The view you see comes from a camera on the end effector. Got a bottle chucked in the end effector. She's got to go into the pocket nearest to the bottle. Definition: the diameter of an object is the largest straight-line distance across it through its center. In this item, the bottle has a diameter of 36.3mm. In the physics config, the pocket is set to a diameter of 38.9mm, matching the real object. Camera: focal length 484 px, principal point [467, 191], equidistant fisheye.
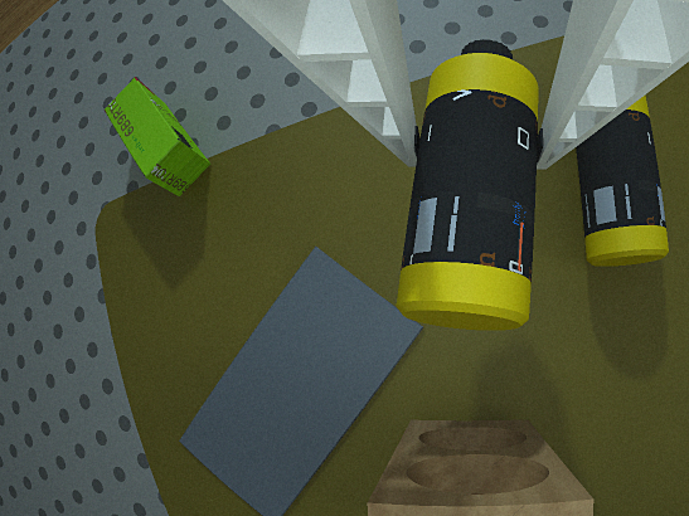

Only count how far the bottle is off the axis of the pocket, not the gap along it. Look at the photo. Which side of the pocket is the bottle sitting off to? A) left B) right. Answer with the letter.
A

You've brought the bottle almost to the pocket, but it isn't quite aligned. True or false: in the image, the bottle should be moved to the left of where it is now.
False

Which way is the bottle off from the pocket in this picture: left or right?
left

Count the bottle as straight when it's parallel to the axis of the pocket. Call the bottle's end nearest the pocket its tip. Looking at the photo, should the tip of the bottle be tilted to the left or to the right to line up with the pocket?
To the right.

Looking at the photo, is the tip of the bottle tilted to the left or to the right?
To the left.

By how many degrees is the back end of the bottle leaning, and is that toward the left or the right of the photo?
5°, toward the right.

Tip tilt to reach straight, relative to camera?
7° away from the camera.

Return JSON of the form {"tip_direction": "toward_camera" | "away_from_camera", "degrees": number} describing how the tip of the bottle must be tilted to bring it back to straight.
{"tip_direction": "away_from_camera", "degrees": 7}

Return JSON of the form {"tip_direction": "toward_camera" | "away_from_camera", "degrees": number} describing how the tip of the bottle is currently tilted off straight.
{"tip_direction": "toward_camera", "degrees": 7}
